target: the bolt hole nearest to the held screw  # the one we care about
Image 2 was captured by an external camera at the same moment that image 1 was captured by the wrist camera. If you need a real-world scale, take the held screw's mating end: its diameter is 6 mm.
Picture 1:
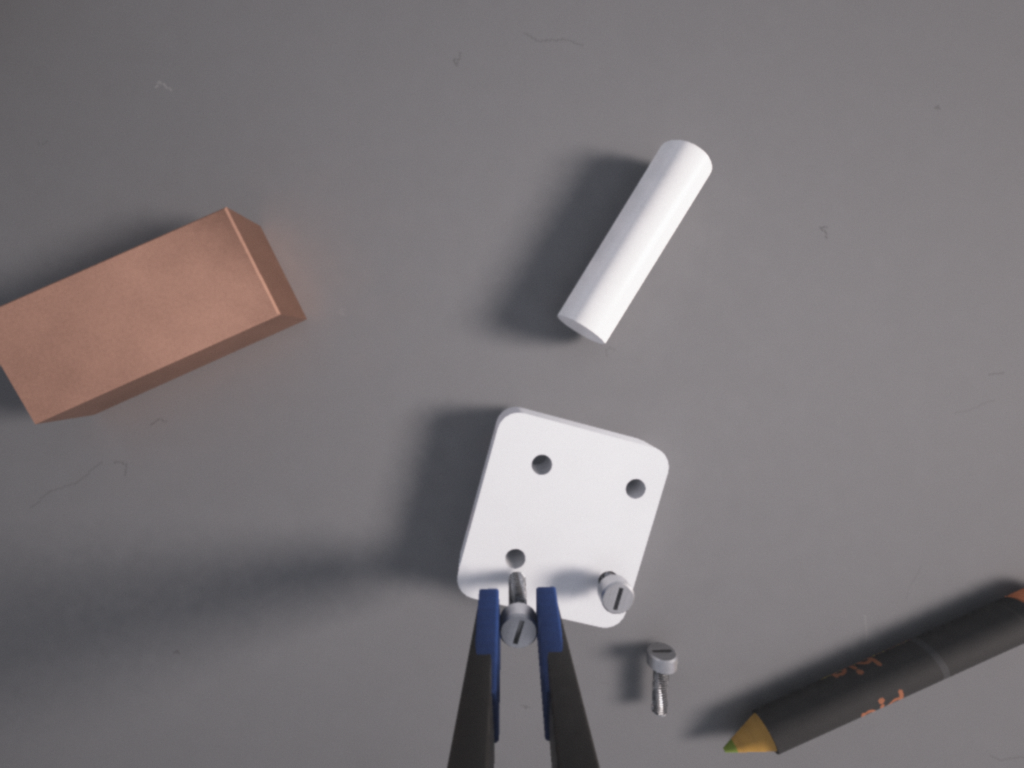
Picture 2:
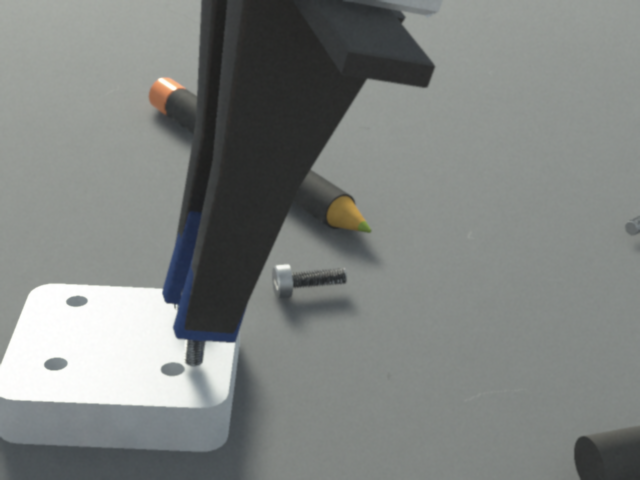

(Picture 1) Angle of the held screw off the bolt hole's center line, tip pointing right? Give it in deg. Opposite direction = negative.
+4
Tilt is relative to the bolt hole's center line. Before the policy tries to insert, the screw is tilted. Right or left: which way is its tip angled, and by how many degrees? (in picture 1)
Right, 4 degrees
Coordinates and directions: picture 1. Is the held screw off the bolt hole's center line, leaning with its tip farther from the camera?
no
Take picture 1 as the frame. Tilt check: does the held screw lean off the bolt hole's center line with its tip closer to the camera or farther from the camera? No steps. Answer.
closer
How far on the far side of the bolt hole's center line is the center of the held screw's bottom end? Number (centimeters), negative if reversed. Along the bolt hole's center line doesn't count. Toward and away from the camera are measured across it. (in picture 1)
+0.63
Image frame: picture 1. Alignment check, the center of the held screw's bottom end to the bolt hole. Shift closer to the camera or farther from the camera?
closer
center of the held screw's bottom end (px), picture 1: (517, 578)
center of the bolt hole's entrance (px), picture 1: (515, 558)
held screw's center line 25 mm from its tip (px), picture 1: (518, 632)
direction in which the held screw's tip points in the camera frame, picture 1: [-0.01, -0.16, 0.99]
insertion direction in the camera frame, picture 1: [-0.06, -0.07, 1.00]
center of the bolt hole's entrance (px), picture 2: (172, 369)
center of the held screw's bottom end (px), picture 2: (193, 361)
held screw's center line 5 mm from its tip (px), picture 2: (194, 347)
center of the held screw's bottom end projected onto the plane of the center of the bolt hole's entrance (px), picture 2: (193, 365)
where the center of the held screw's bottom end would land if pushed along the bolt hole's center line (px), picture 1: (516, 576)
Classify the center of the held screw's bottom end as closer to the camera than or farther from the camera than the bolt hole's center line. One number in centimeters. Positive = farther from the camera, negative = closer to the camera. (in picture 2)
+0.14
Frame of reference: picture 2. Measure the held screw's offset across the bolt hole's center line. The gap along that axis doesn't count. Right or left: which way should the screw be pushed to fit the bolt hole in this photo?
It should be pushed to the left.
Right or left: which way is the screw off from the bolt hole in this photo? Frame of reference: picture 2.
It's off to the right.
